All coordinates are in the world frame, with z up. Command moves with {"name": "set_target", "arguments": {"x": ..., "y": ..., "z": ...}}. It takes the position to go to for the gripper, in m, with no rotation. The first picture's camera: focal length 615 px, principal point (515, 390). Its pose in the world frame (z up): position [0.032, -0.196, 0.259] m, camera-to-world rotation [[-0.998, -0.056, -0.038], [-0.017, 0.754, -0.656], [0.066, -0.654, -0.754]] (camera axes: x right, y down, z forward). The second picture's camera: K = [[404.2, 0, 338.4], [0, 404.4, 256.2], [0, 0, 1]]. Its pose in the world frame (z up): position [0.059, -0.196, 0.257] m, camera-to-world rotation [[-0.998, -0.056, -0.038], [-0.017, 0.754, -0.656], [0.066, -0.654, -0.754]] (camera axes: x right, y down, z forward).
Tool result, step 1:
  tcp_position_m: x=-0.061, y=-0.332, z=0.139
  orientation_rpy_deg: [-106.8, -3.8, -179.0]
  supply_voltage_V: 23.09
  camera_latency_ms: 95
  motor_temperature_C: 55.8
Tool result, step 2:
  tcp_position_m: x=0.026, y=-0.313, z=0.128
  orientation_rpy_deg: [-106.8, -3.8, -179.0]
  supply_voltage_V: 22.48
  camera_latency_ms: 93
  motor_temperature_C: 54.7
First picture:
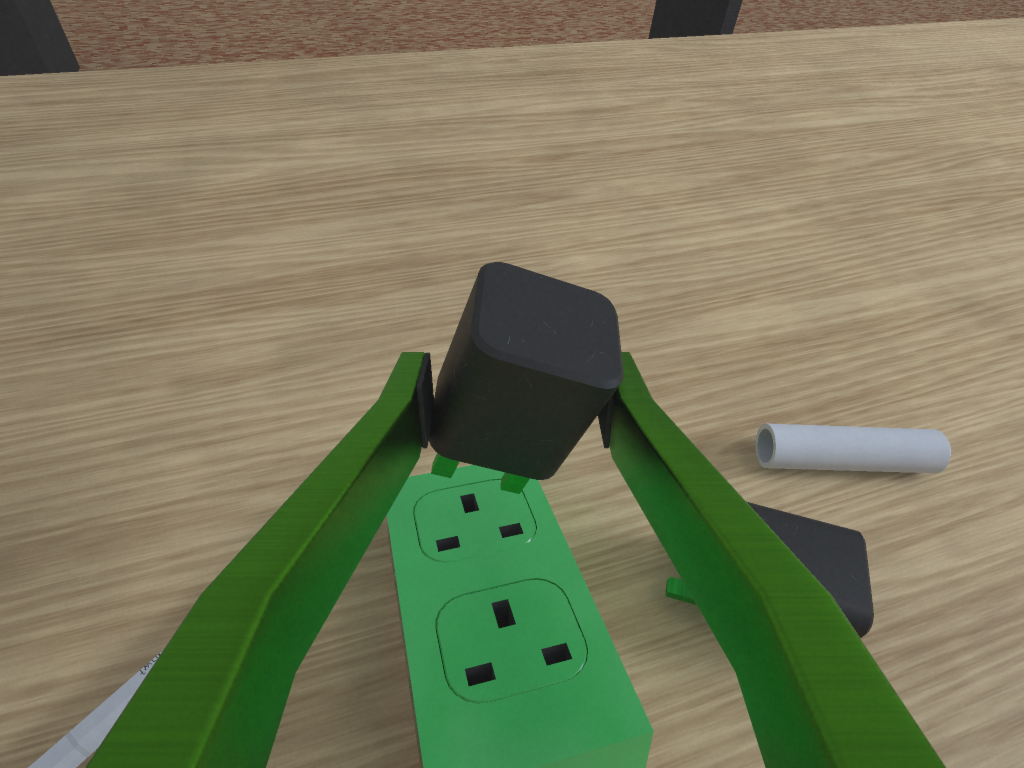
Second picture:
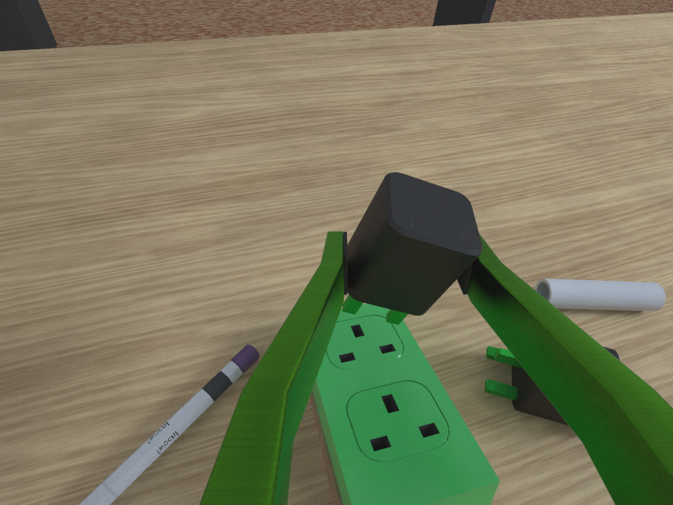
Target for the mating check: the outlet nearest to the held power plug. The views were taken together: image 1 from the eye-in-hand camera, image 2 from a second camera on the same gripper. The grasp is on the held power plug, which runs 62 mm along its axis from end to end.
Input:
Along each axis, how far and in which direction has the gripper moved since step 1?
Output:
x=0.087, y=0.019, z=-0.011
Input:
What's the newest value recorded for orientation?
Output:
[-106.8, -3.8, -179.0]
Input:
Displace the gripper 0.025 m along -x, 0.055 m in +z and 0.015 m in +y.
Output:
{"name": "set_target", "arguments": {"x": 0.001, "y": -0.298, "z": 0.183}}
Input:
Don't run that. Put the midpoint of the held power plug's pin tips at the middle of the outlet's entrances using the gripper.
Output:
{"name": "set_target", "arguments": {"x": 0.027, "y": -0.309, "z": 0.096}}
